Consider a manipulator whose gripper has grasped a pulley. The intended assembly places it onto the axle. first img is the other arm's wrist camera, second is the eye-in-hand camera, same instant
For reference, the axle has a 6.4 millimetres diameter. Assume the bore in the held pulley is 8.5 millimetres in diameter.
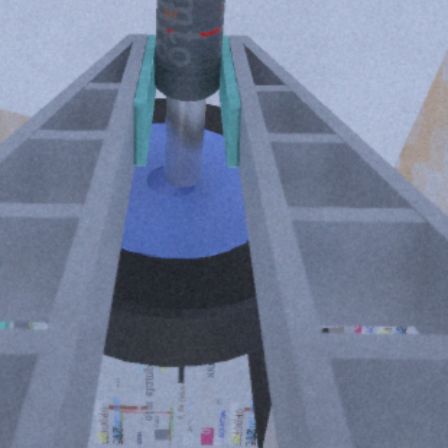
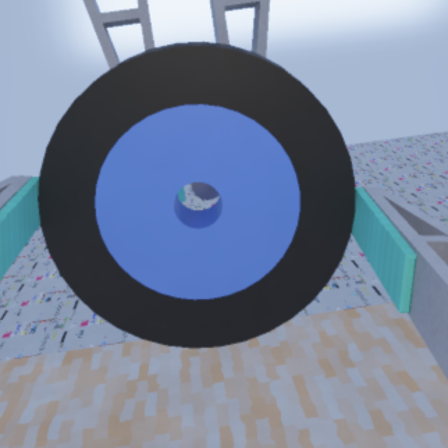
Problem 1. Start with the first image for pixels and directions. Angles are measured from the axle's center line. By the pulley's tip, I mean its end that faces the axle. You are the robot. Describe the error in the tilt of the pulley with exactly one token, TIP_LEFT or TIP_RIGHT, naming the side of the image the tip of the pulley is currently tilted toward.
TIP_RIGHT
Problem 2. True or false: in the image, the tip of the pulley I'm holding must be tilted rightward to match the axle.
False
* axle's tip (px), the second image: (207, 184)
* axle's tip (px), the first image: (182, 175)
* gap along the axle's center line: 1.5 mm
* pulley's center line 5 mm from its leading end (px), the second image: (198, 197)
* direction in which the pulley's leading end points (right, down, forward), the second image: [-0.03, -0.23, 0.97]
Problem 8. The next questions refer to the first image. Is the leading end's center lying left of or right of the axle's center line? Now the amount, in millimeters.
1.9 mm left
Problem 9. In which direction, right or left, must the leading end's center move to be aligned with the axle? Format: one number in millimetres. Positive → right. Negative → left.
1.9
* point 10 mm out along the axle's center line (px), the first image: (180, 221)
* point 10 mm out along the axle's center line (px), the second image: (210, 200)
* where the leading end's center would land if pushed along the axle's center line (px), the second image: (198, 186)
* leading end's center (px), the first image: (171, 180)
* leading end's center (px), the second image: (198, 188)
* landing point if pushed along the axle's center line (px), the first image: (171, 173)
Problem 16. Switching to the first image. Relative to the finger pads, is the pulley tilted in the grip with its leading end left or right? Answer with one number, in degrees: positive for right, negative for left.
0
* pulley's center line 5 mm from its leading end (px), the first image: (169, 204)
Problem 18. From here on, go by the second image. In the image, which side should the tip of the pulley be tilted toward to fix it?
Left
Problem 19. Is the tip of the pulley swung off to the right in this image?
Yes.
